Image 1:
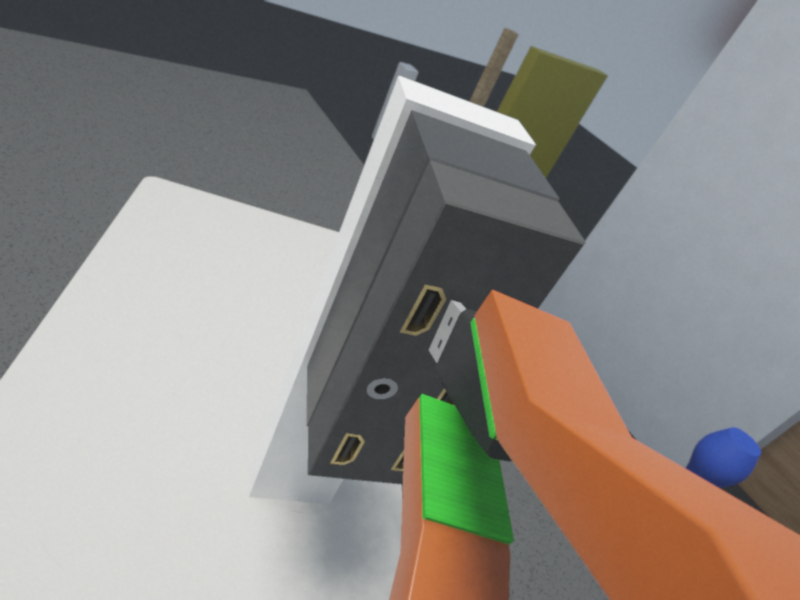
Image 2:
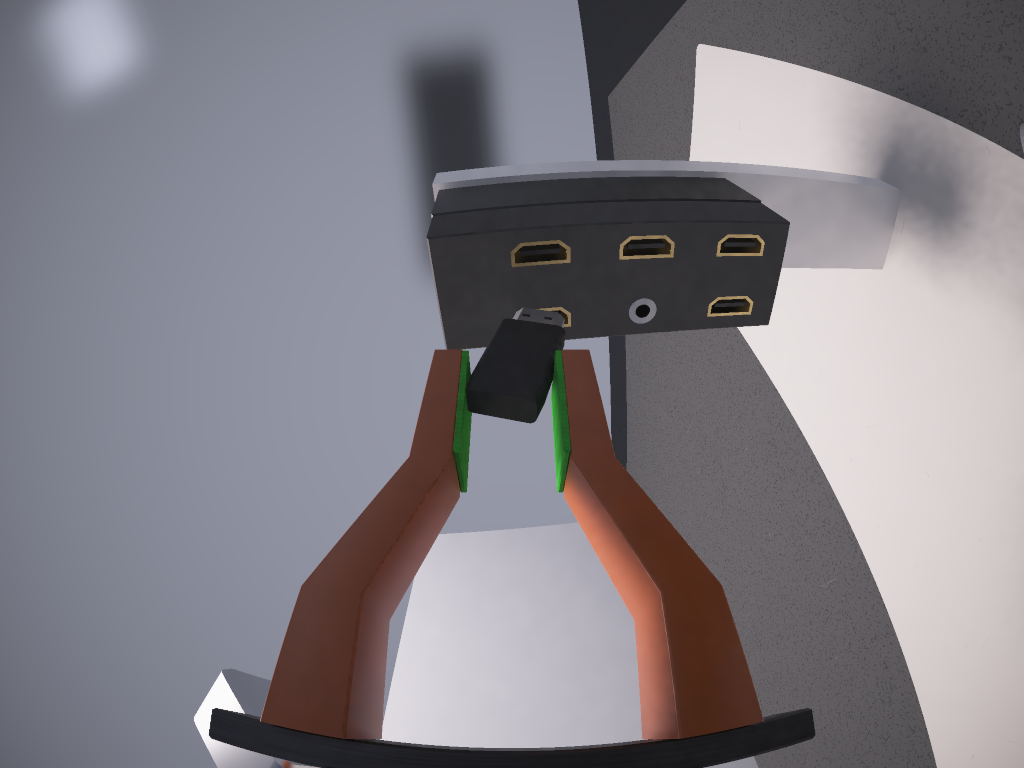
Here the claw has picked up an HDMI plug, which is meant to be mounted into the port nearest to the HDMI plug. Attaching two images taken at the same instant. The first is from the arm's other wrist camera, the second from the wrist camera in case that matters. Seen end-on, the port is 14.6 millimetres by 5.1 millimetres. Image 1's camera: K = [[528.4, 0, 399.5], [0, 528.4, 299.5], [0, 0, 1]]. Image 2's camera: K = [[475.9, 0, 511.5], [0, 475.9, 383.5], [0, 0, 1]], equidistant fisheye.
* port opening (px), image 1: (424, 312)
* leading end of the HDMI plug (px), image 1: (447, 327)
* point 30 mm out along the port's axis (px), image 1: (447, 406)
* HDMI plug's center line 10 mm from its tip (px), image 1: (461, 346)
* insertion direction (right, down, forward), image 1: [-0.12, -0.65, 0.75]
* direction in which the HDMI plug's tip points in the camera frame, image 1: [-0.24, -0.38, 0.89]
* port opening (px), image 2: (543, 318)
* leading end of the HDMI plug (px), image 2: (540, 316)
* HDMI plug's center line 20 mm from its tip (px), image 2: (522, 355)
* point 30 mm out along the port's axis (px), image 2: (557, 379)
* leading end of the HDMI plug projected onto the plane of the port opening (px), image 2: (538, 306)
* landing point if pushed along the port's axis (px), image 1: (442, 311)
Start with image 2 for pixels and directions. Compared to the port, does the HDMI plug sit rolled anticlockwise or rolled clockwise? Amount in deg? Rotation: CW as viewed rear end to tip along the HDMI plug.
4 degrees clockwise
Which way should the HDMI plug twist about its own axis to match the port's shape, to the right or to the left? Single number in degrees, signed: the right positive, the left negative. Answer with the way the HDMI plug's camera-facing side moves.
-4
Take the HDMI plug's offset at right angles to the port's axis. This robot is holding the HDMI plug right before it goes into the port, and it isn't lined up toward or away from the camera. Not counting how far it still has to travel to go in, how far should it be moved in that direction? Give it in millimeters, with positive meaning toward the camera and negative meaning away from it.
-5 mm
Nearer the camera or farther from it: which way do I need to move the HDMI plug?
Farther from it.
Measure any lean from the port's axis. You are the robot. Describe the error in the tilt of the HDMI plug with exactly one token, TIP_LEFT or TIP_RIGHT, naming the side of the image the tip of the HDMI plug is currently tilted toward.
TIP_RIGHT
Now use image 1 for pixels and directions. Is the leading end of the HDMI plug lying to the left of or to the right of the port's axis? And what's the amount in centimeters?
0.5 cm right
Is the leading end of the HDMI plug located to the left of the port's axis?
no
